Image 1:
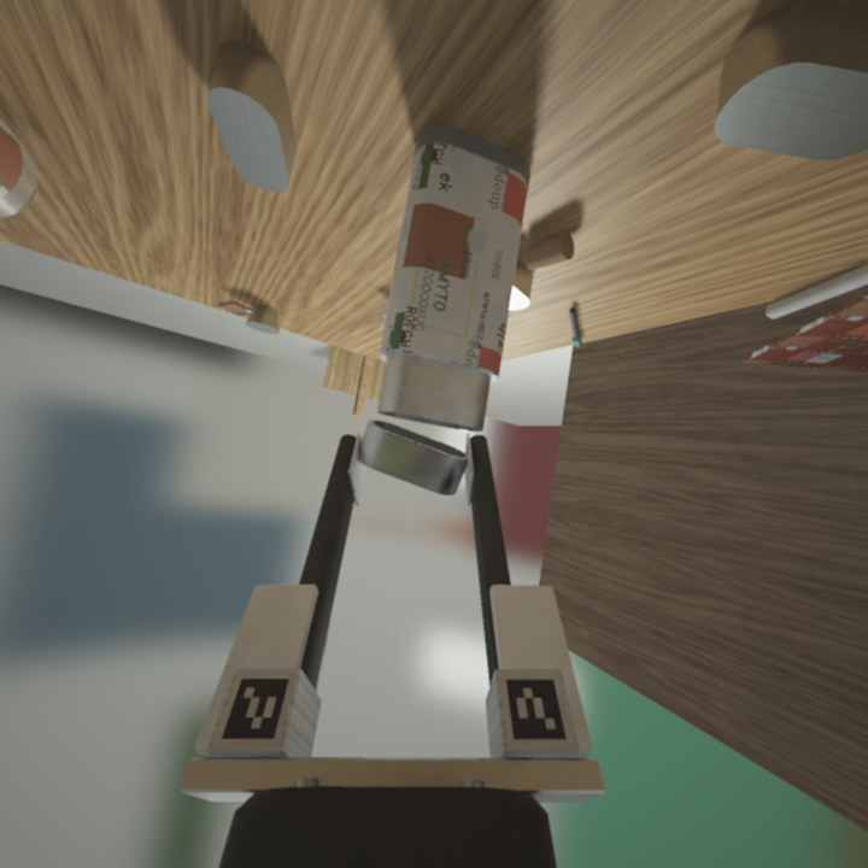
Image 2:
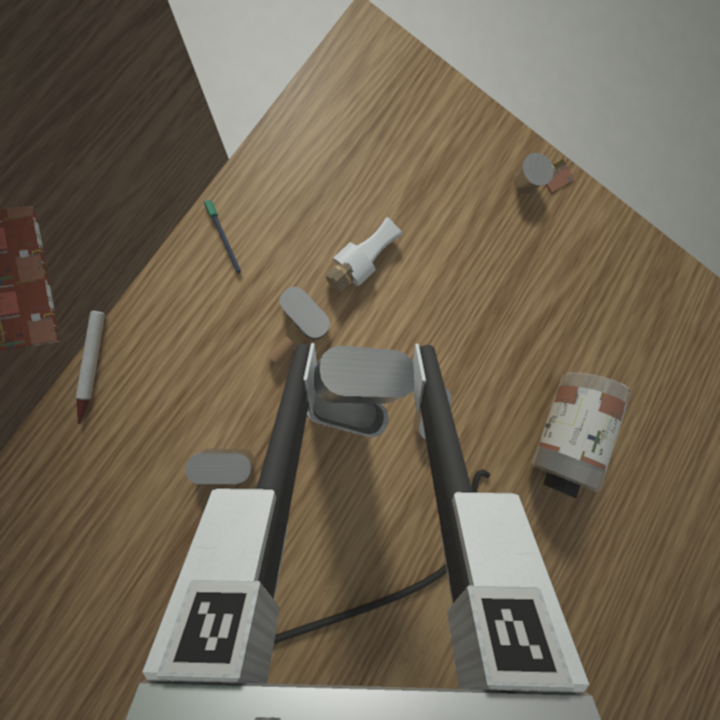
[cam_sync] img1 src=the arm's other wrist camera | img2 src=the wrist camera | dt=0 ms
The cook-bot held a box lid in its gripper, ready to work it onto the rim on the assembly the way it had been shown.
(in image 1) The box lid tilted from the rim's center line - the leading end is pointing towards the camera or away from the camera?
towards
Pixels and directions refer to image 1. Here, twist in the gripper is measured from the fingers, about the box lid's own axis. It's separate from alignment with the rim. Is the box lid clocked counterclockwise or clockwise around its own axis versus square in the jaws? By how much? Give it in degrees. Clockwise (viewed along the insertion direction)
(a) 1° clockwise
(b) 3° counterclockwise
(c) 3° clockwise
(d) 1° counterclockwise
b
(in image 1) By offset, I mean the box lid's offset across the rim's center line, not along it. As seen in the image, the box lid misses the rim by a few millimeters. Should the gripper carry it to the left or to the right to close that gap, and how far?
To the right, 3.5 mm
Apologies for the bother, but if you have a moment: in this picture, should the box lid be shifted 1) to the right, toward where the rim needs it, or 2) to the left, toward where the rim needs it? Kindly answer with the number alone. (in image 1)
1
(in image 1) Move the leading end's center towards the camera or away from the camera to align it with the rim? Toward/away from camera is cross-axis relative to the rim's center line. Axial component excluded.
towards
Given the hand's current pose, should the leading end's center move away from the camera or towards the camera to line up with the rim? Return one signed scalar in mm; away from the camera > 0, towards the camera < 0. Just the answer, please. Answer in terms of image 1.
-17.1
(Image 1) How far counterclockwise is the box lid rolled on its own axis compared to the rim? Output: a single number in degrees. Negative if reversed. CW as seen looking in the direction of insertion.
15
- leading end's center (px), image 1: (419, 438)
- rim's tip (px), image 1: (431, 422)
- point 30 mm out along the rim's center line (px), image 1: (418, 495)
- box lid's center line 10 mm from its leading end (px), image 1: (412, 458)
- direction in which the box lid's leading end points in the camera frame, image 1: [0.35, -0.92, -0.19]
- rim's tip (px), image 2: (349, 412)
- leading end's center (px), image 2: (358, 380)
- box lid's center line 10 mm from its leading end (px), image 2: (365, 375)
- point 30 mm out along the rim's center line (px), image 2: (356, 419)
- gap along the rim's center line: 6.3 mm
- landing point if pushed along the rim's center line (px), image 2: (356, 380)
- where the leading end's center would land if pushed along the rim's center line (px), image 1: (422, 424)
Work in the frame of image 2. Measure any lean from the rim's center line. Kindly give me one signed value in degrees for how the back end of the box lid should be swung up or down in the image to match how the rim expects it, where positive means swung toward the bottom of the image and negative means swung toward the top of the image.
+14°
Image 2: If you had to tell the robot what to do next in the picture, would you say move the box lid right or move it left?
I'd say move it left.
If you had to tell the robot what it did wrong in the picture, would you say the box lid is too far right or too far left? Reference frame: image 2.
I'd say it's too far right.
